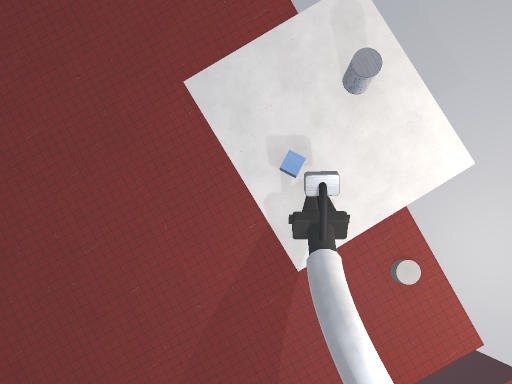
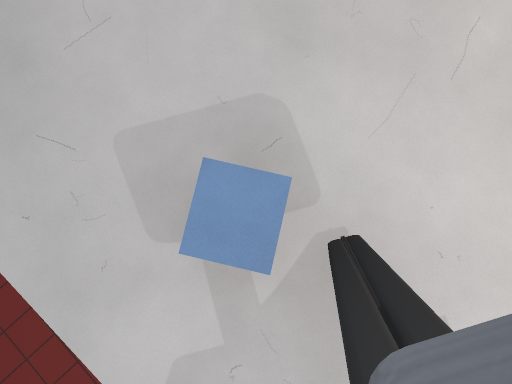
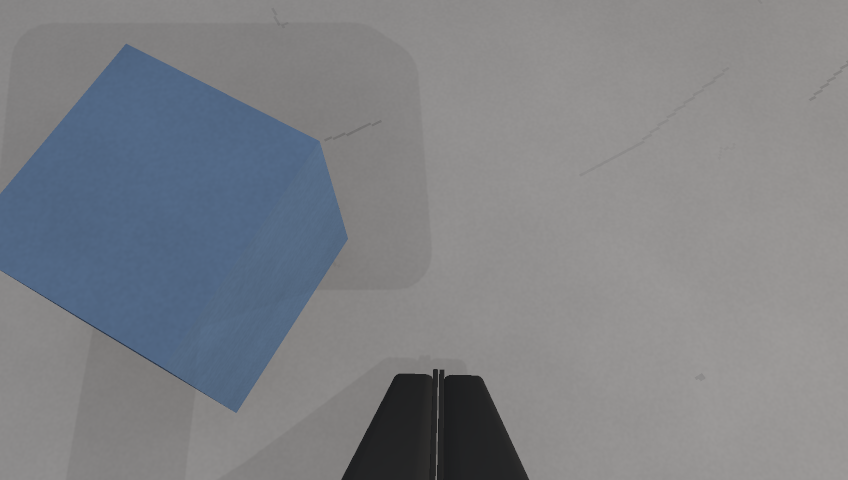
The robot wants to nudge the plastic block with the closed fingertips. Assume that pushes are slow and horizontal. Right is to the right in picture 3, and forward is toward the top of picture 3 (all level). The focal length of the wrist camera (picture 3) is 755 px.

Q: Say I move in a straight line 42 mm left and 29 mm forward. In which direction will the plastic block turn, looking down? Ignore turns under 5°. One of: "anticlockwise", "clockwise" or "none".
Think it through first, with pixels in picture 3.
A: The push goes from (438, 399) to (208, 242).
In picture 3, it goes mostly left.
The center of mass is at (185, 241). Projected to the push's height, it's at (206, 267).
The push's line passes above the center of mass.
Pushing left, above the center of mass, turns it counterclockwise.
Answer: anticlockwise

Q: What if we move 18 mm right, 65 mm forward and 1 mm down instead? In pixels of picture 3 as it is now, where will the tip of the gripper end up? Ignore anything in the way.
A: (524, 71)

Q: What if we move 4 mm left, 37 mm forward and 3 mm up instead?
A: (416, 191)
